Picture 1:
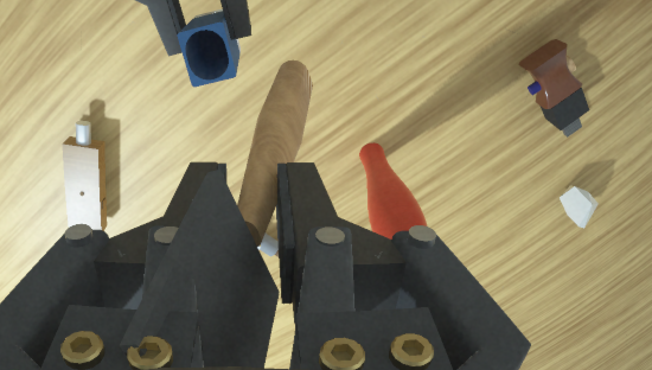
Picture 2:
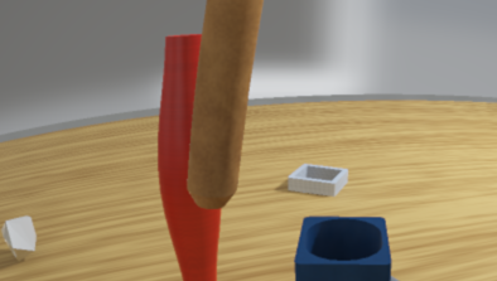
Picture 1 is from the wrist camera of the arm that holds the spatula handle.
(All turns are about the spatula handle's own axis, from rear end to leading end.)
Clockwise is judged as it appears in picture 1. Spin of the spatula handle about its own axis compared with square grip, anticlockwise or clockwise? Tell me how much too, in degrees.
22° anticlockwise
